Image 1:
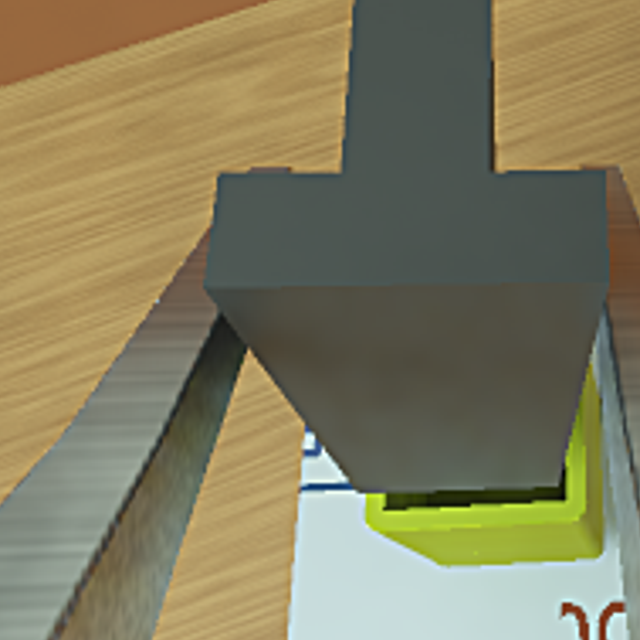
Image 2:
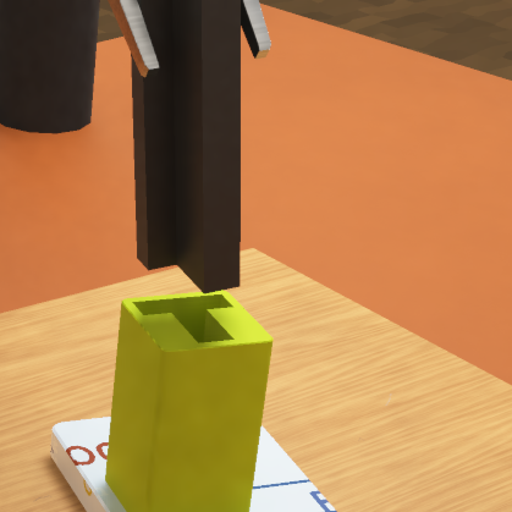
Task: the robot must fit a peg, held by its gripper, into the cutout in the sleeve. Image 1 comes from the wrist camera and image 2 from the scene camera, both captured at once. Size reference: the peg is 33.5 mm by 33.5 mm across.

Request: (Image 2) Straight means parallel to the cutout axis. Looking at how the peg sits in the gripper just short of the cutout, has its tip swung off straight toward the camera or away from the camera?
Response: Its tip has swung 3° away from the camera.
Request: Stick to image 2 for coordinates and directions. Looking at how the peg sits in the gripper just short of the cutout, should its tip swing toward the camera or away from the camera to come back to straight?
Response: Its tip should swing 3° toward the camera.
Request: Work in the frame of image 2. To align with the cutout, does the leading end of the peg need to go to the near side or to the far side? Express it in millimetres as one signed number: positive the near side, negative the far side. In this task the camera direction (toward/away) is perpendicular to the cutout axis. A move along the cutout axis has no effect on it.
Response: 0.0
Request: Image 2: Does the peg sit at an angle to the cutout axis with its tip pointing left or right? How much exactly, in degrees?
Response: 6° right
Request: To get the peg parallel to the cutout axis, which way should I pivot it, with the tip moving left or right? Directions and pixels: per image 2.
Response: left
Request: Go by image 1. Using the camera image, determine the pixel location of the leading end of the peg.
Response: (460,389)
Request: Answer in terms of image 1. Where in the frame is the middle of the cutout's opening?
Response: (476,412)
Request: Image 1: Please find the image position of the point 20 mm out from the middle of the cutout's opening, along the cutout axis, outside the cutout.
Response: (459,387)
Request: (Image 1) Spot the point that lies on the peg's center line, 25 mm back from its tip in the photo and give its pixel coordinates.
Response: (455,350)
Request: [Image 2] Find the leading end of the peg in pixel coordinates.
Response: (201,269)
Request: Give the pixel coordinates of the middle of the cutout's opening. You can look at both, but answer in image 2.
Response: (196,319)
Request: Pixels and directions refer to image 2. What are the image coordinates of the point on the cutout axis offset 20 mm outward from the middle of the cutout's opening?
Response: (202,265)
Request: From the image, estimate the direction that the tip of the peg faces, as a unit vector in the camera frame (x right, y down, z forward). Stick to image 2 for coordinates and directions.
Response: [0.04, 0.87, 0.48]
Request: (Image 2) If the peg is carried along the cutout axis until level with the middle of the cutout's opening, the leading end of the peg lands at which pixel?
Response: (196,319)
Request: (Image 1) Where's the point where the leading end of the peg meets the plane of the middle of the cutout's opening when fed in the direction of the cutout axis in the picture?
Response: (476,412)
